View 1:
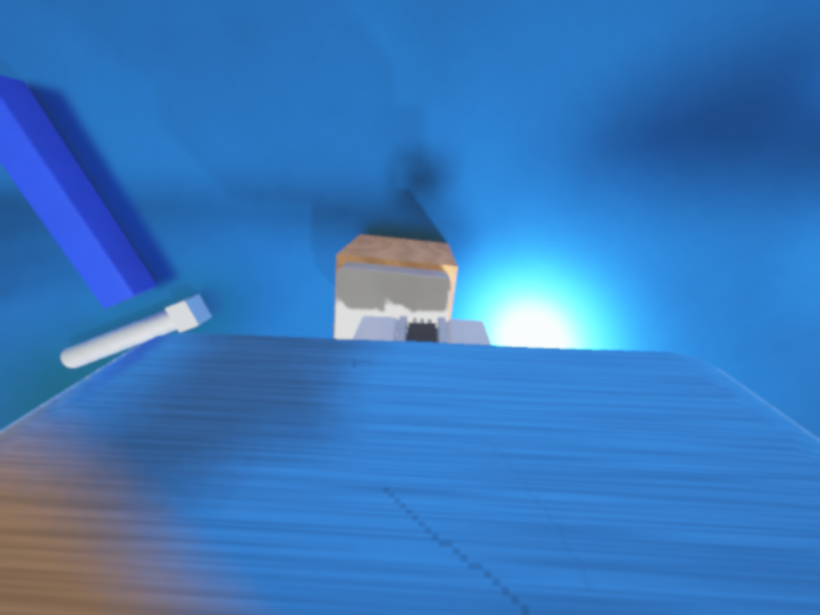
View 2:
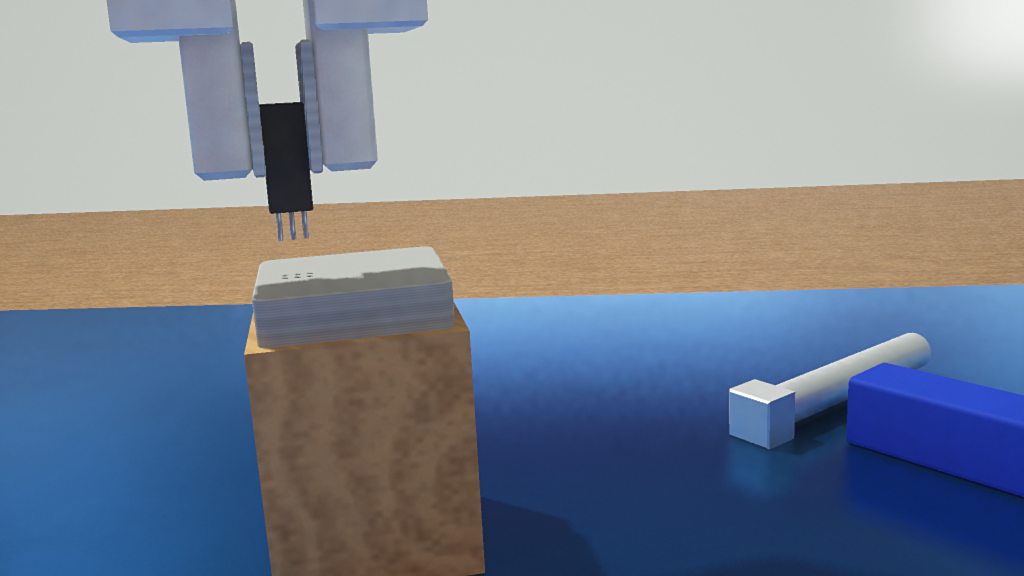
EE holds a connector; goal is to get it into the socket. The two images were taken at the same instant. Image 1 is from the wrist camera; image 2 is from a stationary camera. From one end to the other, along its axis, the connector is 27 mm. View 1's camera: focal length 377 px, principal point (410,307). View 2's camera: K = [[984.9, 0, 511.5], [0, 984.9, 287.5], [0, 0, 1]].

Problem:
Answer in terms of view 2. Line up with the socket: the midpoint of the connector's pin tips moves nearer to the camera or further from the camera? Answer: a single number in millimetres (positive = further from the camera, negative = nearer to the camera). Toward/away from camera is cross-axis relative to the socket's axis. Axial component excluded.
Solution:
3

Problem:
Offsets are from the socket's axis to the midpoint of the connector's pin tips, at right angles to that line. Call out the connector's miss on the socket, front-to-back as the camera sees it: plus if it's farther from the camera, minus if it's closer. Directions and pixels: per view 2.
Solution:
-3 mm

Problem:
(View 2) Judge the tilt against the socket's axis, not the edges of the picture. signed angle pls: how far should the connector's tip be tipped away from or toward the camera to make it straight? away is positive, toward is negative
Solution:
+3°

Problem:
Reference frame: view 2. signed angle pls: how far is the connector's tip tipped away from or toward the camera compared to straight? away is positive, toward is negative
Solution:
-3°
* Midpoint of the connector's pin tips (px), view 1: (422,323)
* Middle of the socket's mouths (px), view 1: (421,323)
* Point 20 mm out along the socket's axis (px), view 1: (421,347)
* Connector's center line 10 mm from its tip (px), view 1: (421,337)
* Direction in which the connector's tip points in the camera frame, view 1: [0.05, -0.36, 0.93]
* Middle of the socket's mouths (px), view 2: (297,275)
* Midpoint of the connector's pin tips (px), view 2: (293,238)
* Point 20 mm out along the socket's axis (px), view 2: (287,180)
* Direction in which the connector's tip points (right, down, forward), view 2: [0.05, 0.98, 0.21]
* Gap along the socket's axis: 9 mm
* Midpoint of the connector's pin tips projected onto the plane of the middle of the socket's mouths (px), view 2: (298,279)
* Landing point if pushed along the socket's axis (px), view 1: (422,315)

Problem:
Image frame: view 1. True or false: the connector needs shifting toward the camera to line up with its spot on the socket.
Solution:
False

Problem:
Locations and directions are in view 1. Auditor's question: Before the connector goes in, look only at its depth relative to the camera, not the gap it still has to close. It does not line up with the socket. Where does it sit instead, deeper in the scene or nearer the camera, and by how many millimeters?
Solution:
Nearer the camera, 3 mm
